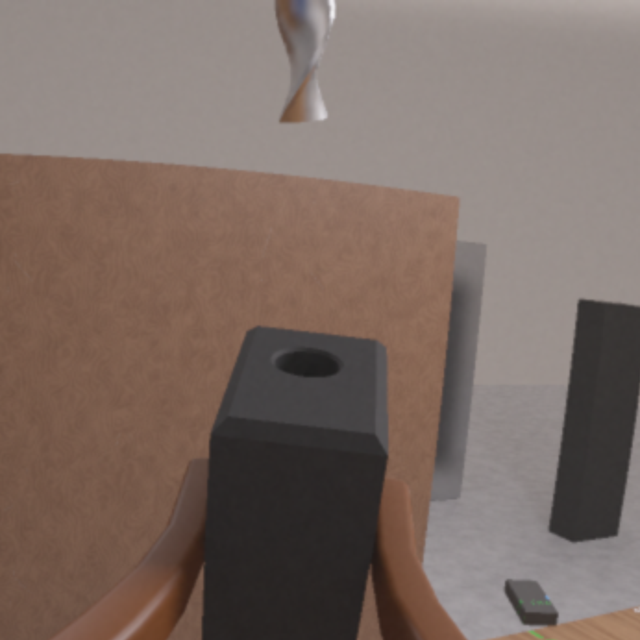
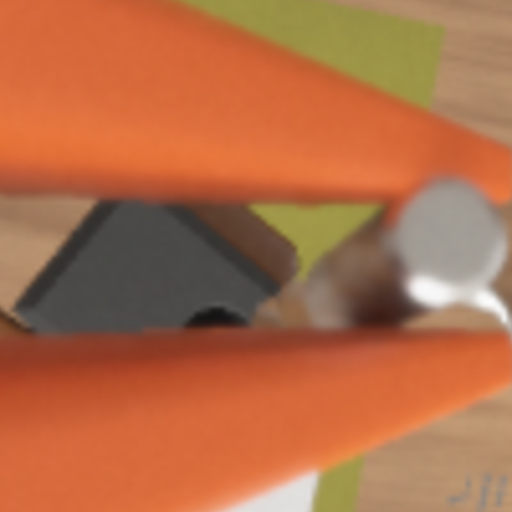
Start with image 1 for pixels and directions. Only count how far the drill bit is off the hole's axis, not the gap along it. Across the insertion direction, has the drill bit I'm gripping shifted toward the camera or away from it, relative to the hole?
It has shifted away from the camera.
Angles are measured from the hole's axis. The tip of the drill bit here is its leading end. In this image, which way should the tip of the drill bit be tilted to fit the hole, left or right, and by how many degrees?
Left, 5 degrees
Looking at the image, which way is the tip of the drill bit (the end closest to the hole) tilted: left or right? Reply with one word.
right
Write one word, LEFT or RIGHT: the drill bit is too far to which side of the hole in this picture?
LEFT
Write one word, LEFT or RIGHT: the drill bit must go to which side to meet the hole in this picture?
RIGHT
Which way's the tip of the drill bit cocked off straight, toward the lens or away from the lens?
Away
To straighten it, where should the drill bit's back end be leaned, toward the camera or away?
It should be leaned away from the camera.
